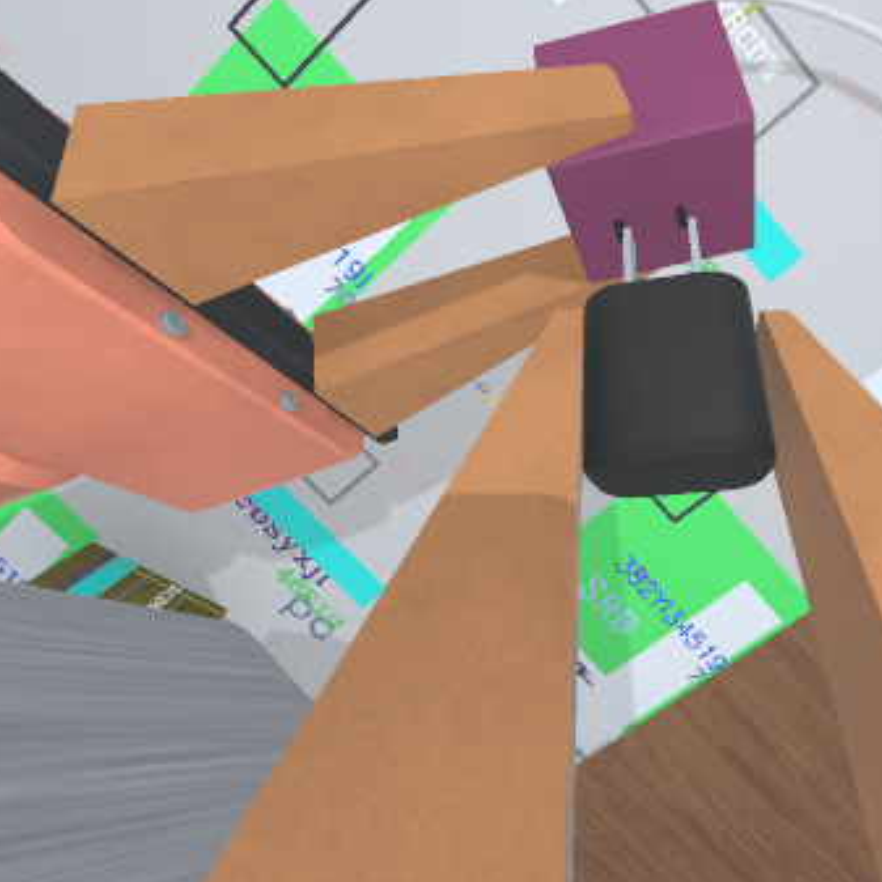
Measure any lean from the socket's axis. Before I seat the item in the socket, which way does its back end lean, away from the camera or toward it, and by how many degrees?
Toward the camera, by 4 degrees.
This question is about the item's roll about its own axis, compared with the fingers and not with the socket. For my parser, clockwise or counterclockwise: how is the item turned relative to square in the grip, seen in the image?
counterclockwise
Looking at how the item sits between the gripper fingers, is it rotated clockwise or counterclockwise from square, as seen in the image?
Counterclockwise
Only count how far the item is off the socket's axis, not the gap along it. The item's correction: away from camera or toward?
Away from the camera.
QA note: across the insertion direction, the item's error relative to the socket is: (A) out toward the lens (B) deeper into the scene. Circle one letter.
A
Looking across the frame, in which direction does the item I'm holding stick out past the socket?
To the right.
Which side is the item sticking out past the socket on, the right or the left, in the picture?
right
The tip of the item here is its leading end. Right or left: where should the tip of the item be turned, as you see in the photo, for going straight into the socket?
left
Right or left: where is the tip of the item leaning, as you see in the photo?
right
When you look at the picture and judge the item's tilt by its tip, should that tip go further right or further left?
The tip should go further left.
